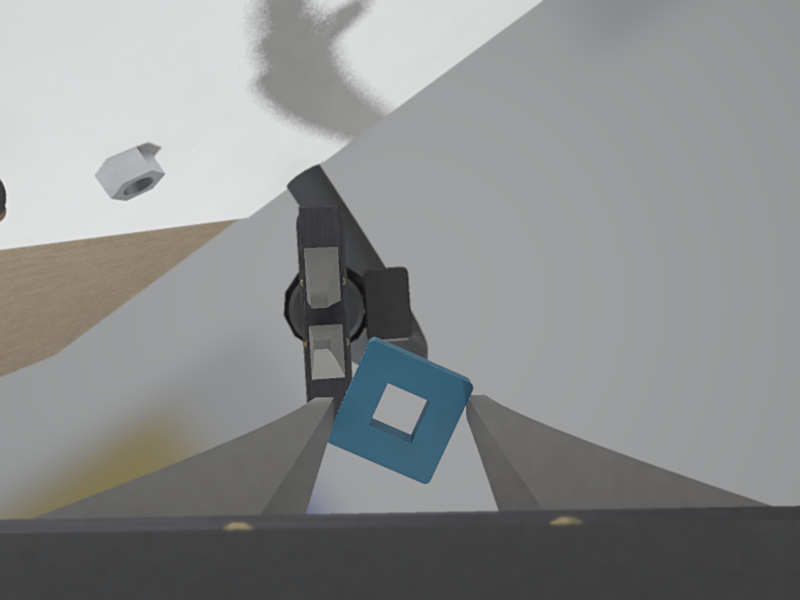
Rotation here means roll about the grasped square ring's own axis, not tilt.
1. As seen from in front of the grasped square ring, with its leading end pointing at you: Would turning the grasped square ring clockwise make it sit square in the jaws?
yes
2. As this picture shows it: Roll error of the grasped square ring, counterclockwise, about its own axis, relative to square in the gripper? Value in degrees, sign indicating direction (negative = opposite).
-25
